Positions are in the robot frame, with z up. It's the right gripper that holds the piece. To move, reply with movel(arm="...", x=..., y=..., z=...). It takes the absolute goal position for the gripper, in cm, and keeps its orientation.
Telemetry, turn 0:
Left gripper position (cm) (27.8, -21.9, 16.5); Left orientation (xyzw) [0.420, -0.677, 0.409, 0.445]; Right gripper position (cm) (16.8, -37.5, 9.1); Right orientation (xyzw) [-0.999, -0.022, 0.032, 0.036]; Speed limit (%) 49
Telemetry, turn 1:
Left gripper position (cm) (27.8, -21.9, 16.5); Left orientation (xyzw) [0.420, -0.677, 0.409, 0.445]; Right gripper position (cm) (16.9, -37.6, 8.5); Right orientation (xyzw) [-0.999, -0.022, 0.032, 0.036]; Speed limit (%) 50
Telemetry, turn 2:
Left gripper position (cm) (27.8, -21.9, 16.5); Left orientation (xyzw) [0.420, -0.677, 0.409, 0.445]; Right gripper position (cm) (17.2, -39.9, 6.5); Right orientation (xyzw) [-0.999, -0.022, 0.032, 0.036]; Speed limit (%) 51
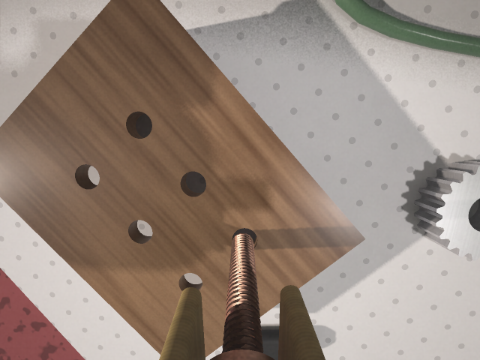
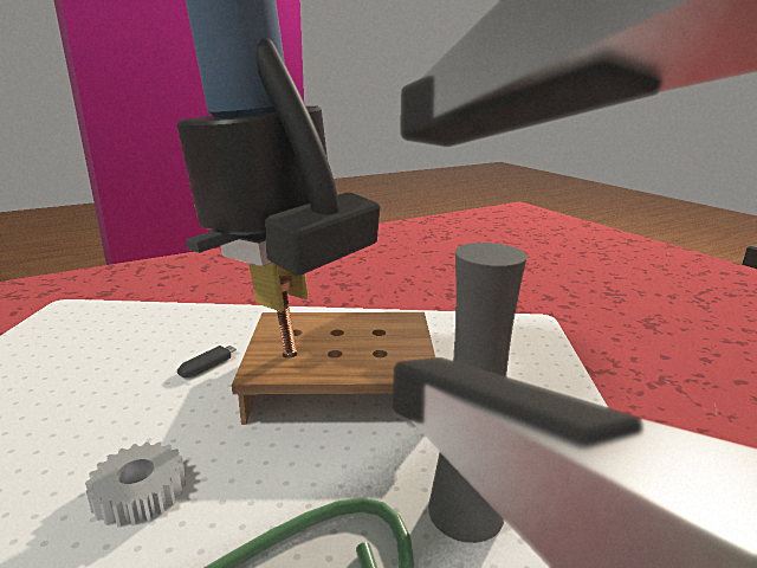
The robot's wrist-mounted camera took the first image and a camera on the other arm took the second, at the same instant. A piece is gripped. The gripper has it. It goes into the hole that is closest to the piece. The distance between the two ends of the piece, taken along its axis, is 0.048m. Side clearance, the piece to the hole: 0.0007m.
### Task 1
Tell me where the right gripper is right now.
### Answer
(17.2, -39.9, 6.5)

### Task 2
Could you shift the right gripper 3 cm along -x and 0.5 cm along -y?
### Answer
movel(arm="right", x=14.2, y=-40.4, z=6.5)

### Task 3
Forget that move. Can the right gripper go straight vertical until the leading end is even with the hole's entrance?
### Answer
movel(arm="right", x=17.2, y=-39.9, z=6.4)
